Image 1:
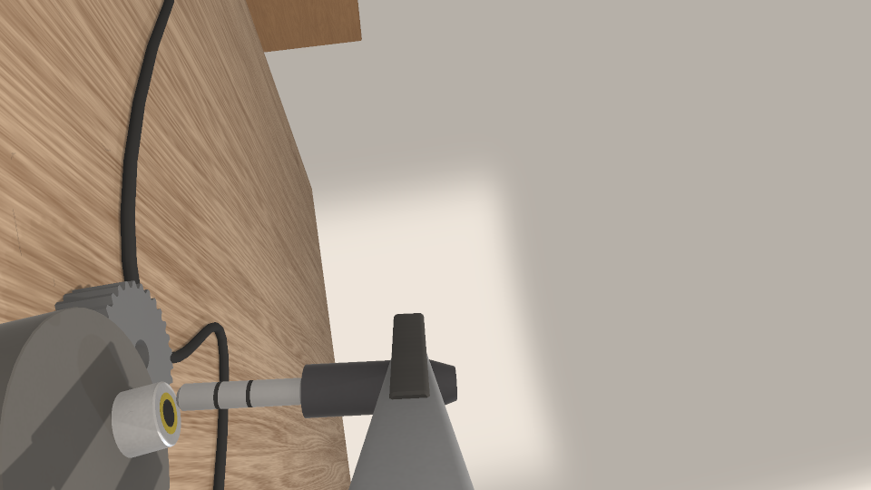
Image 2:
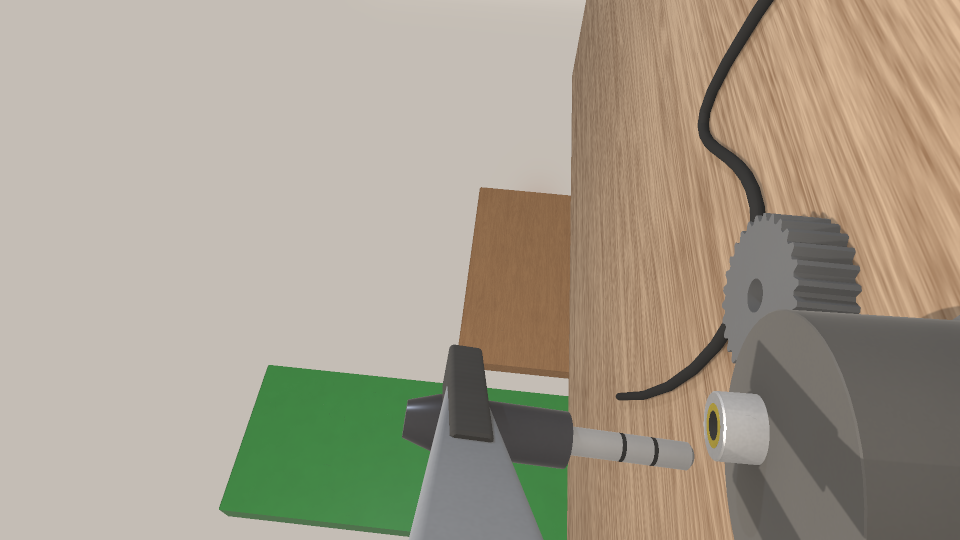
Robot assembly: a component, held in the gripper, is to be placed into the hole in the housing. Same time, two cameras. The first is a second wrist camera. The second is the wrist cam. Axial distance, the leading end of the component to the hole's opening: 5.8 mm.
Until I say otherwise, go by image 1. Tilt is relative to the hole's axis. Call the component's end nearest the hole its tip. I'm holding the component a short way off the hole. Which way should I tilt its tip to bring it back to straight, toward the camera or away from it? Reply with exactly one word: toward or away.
toward

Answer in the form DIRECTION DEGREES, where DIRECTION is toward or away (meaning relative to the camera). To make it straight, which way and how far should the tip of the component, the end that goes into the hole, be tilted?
toward 4

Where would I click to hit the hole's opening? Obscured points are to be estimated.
[168, 413]

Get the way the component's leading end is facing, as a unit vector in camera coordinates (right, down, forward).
[-1.00, 0.04, -0.04]

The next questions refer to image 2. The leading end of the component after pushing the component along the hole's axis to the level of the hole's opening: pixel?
[715, 458]

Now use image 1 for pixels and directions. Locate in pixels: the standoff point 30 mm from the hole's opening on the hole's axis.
[288, 380]

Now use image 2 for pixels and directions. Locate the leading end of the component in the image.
[689, 456]

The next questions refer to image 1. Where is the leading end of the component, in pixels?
[180, 397]

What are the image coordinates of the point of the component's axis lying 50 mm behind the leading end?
[388, 386]

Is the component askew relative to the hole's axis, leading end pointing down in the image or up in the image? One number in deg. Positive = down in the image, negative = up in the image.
-12

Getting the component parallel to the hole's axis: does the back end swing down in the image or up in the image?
up

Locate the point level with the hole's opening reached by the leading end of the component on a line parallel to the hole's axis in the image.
[155, 404]

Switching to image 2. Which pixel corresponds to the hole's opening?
[713, 425]

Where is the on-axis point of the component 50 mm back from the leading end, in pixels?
[478, 428]

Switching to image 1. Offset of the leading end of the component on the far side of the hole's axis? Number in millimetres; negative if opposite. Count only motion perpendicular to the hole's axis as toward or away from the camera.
-7.0

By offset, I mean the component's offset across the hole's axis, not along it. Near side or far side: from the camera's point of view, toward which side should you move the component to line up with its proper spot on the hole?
Far side

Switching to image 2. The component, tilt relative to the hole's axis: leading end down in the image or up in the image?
down

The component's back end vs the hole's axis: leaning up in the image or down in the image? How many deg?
up, 3°

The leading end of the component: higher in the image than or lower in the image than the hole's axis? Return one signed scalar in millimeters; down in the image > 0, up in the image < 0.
7.5

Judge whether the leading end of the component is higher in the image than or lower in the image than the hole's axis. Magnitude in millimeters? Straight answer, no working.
lower, 7.5 mm

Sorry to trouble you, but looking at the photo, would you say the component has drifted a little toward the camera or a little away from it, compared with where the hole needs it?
toward

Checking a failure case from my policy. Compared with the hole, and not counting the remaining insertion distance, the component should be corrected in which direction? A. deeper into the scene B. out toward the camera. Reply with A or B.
A
